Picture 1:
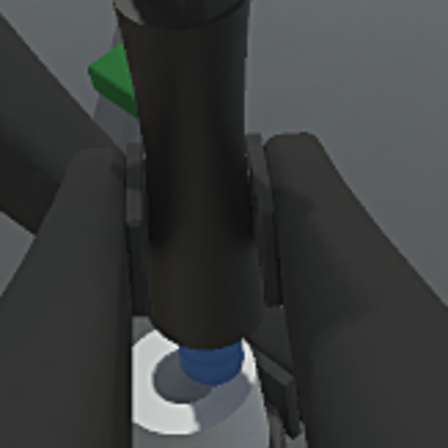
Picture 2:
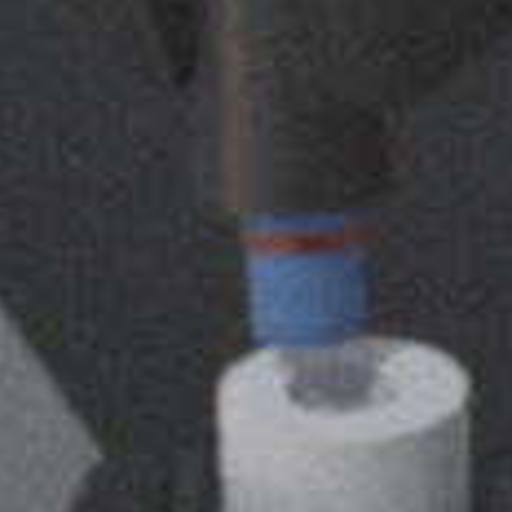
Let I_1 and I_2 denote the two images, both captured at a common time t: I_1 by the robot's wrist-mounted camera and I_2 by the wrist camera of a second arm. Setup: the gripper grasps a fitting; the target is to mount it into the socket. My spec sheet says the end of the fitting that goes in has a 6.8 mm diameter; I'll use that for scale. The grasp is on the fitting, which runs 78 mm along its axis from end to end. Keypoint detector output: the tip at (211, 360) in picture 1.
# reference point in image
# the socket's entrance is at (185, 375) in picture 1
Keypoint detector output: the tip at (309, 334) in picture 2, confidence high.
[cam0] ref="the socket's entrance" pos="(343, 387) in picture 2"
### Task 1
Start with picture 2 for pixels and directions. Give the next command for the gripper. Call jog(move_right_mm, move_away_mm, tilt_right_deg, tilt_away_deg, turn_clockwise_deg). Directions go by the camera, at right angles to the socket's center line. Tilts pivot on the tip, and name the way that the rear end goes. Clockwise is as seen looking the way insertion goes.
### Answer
jog(1.9, -2.6, 3, -6, 0)
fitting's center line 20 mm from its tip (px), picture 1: (200, 222)
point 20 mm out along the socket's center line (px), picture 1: (150, 235)
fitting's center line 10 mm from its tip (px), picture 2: (296, 176)
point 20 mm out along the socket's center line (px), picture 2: (333, 74)
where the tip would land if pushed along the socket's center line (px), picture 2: (310, 369)
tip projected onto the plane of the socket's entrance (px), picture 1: (215, 375)
